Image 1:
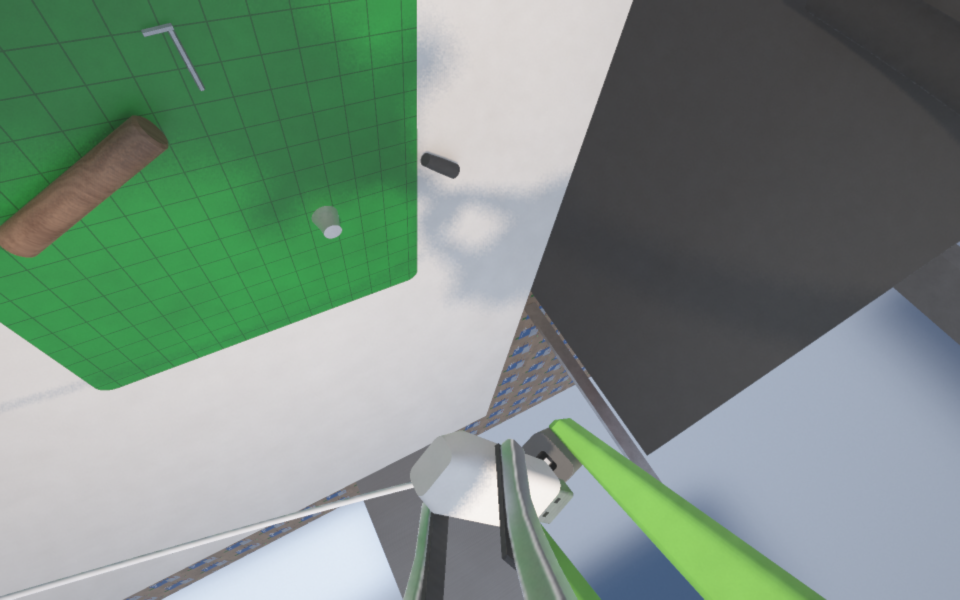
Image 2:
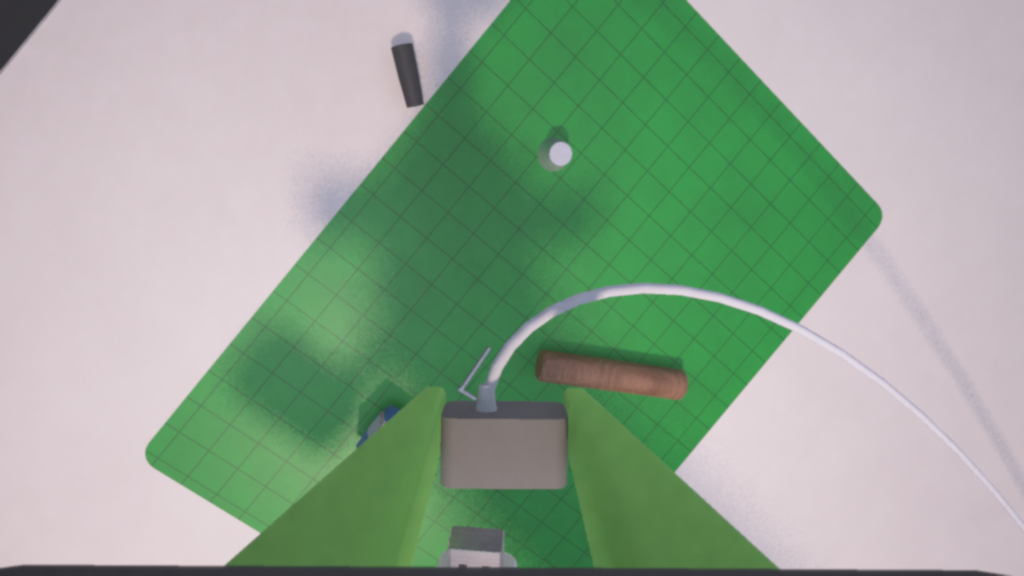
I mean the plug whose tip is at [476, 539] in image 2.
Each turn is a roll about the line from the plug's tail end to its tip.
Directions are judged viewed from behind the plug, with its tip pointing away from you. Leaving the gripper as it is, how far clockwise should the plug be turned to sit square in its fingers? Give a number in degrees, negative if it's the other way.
12.7
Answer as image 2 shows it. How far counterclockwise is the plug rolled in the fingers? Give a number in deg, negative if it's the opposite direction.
-12.7
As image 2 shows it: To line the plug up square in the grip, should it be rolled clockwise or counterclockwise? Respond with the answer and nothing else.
Counterclockwise
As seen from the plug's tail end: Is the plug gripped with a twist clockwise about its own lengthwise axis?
No
